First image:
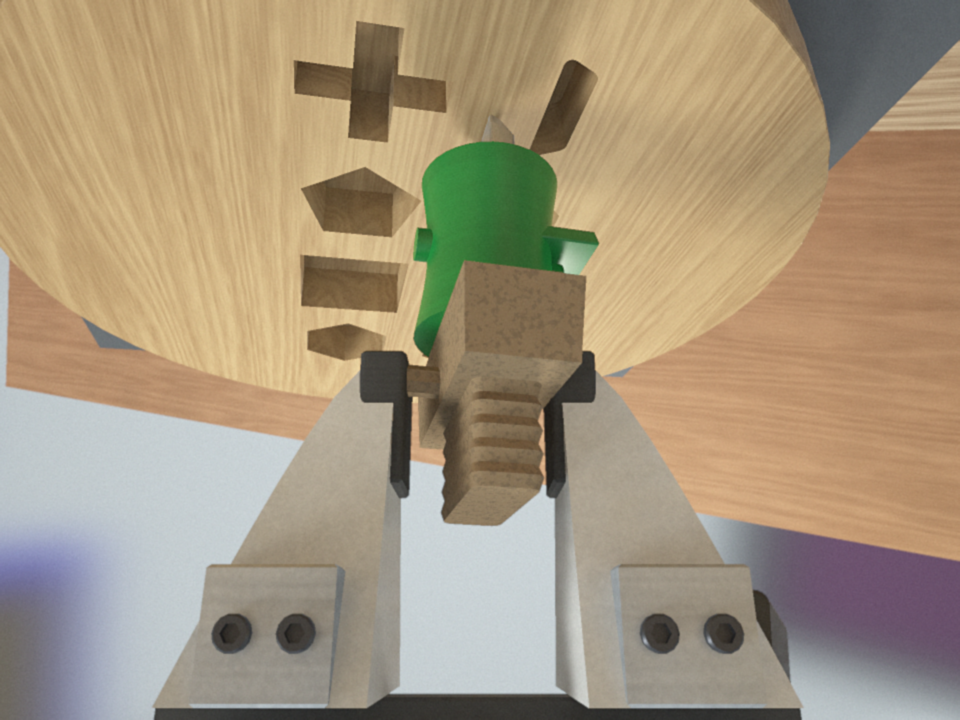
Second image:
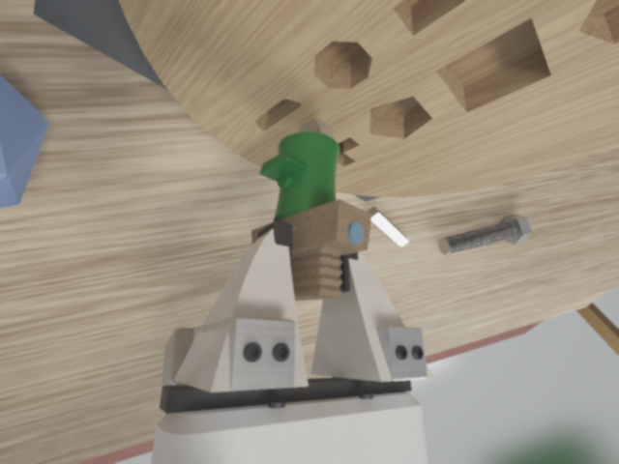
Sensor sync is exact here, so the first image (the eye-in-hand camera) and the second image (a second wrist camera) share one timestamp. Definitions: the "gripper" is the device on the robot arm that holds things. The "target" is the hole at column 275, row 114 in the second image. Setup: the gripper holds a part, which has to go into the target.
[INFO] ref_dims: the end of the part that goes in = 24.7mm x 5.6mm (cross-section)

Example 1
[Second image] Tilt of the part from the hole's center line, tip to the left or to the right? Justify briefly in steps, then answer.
Tip at [309, 123]
50 mm back along its center line: [306, 229]
If it were straight, that would be at [302, 228]
The difference has a component of 4.5 px to the right
At about 2.51 px/mm, that's 4.5 / 2.51 = 1.8 mm
Its back end leans asin(1.8 / 50) = 2° that way, so its tip points to the left
Answer: left
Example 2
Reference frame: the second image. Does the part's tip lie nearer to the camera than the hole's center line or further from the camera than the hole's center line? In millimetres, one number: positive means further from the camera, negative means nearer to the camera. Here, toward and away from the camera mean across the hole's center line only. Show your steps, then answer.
The second image: tip at [309, 123], hole at [275, 114]
The first image: tip at [489, 135], hole at [563, 113]
Let g be the gap along the axis, d the offset away from the second image's camera, and s the offset to the right in the second image
s ≈ 15.3 mm
In the second image it looks 1.4 mm out along the axis: 0.78 g + 0.63 d - 0.04 s = 1.4
In the first image it looks 2.1 mm out along the axis: 0.74 g - 0.65 d + 0.19 s = 2.1
Solving: g = 0.8 mm, d = 2.2 mm
Answer: +2.2
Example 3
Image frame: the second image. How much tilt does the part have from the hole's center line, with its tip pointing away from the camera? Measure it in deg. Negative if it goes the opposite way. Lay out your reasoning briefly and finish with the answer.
If it were straight, the part would be seen about 52° from end-on
It's seen about 53° from end-on
Its back end leans 53 - 52 = 1° further from the camera, so its tip points nearer to the camera
Answer: -1
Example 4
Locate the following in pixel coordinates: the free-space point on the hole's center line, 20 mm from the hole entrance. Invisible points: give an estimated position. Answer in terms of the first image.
[571, 194]
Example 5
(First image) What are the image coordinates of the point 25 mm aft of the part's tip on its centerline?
[489, 236]
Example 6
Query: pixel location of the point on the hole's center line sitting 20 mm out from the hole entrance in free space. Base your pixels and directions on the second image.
[271, 154]
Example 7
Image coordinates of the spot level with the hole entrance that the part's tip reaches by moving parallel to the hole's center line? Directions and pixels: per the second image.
[309, 122]
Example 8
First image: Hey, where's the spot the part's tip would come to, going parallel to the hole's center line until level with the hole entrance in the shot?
[489, 131]
